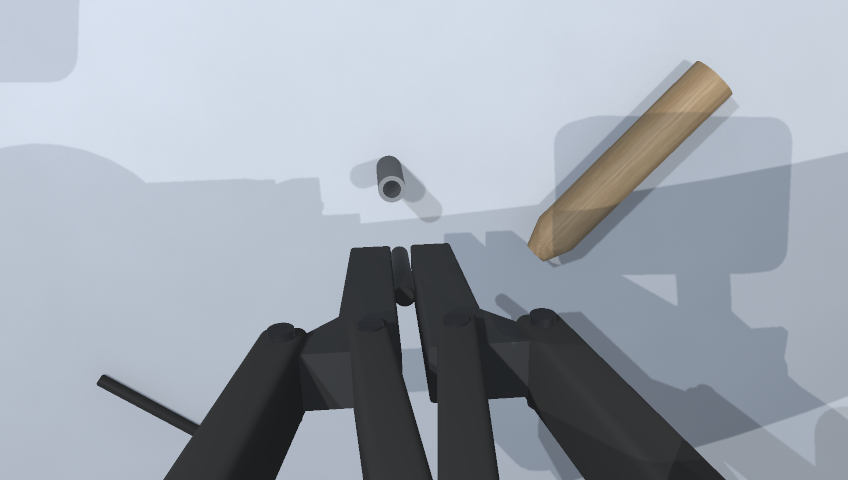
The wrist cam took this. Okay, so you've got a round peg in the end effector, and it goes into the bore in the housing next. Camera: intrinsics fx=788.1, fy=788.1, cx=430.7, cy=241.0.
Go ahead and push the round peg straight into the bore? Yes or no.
No. Tilt the round peg's rear end 10° farther from the camera, pivoting on its tip. Move the round peg 5 mm closer to the camera. Then slide it straight in.
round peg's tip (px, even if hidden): [399, 254]
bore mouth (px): [391, 189]
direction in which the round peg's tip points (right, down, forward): [-0.06, -0.17, 0.98]
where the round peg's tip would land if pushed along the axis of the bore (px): [392, 205]
